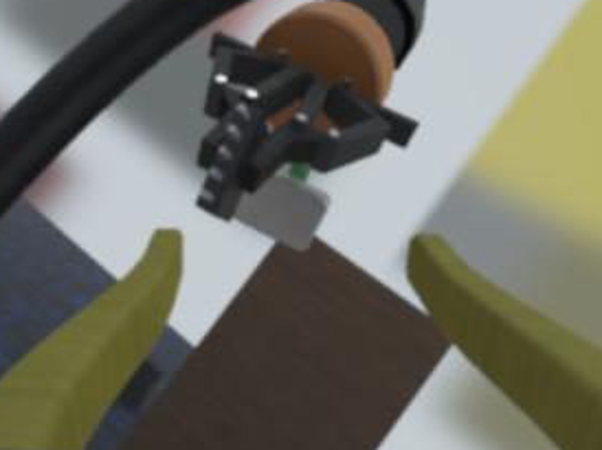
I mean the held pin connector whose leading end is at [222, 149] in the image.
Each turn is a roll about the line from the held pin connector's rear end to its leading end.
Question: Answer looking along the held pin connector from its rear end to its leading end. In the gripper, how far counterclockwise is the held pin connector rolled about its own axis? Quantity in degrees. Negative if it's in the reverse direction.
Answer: -6
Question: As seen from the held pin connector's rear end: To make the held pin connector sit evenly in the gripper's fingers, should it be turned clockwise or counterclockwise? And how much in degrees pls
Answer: 6 deg counterclockwise
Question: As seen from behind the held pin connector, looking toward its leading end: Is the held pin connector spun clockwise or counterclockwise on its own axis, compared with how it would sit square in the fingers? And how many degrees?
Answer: 6 deg clockwise
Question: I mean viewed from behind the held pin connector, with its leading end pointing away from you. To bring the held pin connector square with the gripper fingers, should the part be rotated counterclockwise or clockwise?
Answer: Counterclockwise
